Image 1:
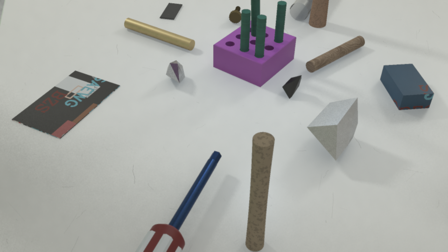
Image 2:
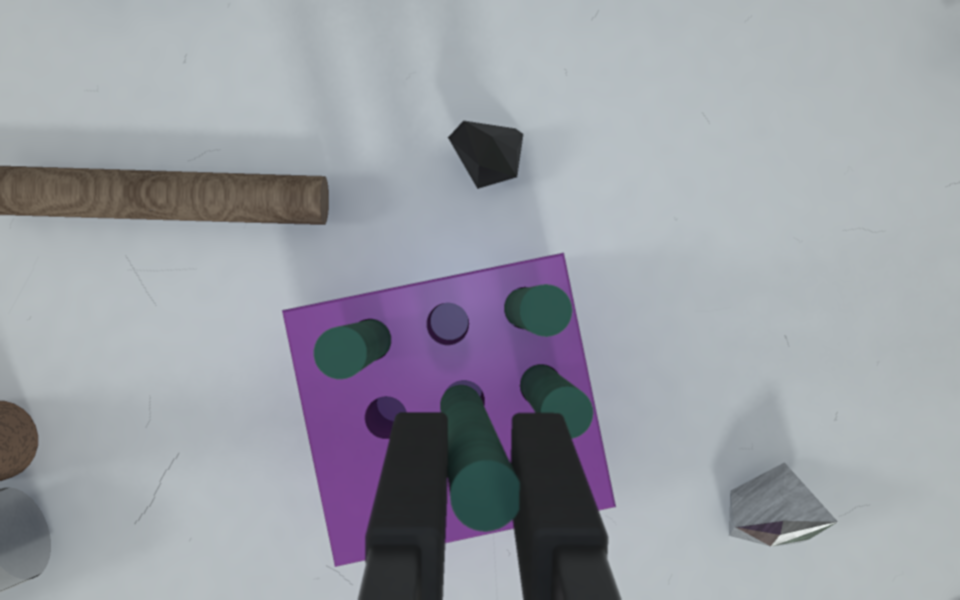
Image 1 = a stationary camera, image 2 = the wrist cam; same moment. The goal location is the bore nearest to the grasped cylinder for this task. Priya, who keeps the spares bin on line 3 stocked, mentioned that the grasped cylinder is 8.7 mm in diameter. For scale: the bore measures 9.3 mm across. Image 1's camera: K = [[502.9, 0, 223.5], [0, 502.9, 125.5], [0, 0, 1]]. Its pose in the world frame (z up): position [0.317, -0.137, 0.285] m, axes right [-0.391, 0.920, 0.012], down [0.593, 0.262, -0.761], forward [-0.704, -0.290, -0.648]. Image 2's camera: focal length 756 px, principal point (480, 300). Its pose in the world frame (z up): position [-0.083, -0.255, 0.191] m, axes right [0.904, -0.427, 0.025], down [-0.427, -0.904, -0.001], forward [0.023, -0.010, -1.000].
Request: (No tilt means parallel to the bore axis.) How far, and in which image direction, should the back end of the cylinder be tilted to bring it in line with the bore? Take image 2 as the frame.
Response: 2.7° to the left
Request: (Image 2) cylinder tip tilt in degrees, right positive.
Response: -2.7
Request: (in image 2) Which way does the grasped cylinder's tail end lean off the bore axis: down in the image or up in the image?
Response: down
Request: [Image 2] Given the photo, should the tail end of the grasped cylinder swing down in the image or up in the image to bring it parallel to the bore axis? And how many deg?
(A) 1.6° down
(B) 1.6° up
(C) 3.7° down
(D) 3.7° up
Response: B
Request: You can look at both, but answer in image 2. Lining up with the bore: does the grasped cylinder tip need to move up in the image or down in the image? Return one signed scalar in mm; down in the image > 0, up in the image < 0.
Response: 0.3
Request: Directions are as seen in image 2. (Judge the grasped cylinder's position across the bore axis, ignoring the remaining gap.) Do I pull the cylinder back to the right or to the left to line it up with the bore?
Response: right
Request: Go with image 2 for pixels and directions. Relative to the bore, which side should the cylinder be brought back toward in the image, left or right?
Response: Right
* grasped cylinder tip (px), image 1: (255, 34)
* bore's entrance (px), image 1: (254, 42)
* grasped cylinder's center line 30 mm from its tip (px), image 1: (255, 6)
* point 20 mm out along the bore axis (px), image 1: (255, 24)
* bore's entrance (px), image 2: (463, 401)
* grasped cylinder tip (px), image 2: (460, 405)
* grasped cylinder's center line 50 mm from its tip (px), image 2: (477, 464)
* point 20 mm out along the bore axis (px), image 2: (464, 415)
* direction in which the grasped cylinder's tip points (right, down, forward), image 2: [-0.07, -0.03, 1.00]
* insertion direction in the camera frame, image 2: [-0.02, 0.00, 1.00]
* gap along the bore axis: 8.5 mm
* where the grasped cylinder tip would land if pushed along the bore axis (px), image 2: (460, 400)
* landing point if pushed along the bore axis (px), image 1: (255, 42)
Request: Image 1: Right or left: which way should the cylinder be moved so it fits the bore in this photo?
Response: left
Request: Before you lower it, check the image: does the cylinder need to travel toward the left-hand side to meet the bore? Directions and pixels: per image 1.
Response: Yes
